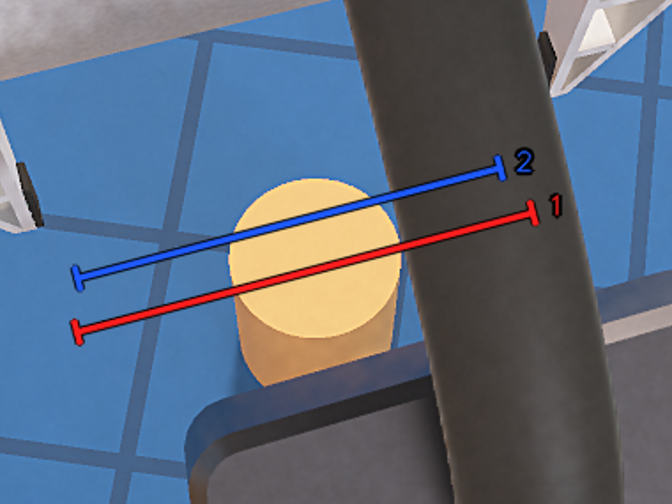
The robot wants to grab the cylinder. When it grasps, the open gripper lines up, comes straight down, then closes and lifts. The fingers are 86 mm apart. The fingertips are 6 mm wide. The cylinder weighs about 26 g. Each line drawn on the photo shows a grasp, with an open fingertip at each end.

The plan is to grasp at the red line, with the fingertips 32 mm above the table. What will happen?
It's held firmly, and lifts cleanly.
